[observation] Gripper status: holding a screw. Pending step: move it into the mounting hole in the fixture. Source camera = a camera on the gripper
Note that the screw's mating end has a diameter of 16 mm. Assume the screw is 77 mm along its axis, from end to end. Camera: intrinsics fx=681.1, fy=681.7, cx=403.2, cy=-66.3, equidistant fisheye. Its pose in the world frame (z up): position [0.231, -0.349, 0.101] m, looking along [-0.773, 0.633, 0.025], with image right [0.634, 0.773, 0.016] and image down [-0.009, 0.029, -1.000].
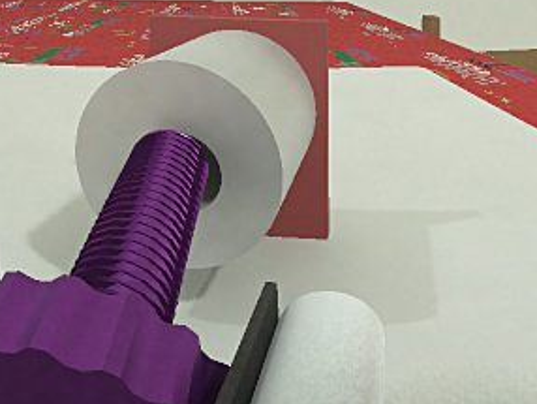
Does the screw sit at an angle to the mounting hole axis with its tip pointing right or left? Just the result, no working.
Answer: Left
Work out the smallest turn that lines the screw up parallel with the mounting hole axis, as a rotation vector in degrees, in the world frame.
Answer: [-5, -6, -8]
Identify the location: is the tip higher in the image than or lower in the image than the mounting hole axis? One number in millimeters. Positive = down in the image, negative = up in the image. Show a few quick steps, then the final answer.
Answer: Tip at [169, 164], mounting hole at [181, 173]
Gap along the axis ≈ 1.6 mm
Pushed straight in, it lands at [172, 161]
Its miss has a component of 10.9 px up in the image
Scale that way ≈ 4.78 px/mm
Offset = 10.9 / 4.78 = 2.3 mm
Answer: -2.3
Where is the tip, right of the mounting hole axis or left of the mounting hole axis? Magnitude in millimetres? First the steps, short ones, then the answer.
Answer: Tip at [169, 164], mounting hole at [181, 173]
Gap along the axis ≈ 1.6 mm
Pushed straight in, it lands at [172, 161]
Its miss has a component of 7.9 px left
Scale that way ≈ 4.77 px/mm
Offset = 7.9 / 4.77 = 1.7 mm
Answer: Left, 1.7 mm
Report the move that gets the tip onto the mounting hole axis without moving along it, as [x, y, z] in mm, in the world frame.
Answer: [1.1, 1.3, -2.3]
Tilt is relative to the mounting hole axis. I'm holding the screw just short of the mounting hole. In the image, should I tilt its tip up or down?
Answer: Down
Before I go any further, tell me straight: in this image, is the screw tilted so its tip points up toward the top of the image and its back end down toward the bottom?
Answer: Yes
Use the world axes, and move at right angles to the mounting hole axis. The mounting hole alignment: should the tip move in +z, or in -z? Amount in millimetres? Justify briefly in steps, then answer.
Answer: Move right ≈ 1.7 mm, along [0.63, 0.78, 0.02]
Move down in the image ≈ 2.3 mm, along [0.01, 0.01, -1.00]
z: 1.7 × 0.02 + 2.3 × -1.0 = -2.3 mm
Answer: -z, 2.3 mm
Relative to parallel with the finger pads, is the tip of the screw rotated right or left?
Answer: Left
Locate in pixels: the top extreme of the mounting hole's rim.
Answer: [178, 133]
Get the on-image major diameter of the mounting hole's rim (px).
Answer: 85 px
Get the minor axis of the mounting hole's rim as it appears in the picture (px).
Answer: 73 px
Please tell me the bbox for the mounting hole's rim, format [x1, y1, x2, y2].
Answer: [142, 133, 221, 212]
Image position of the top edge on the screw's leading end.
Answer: [166, 130]
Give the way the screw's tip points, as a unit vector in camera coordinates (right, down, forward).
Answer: [-0.15, -0.12, 0.98]
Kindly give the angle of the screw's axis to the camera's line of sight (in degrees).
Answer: 28°
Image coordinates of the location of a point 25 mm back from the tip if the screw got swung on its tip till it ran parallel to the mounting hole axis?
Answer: [121, 208]
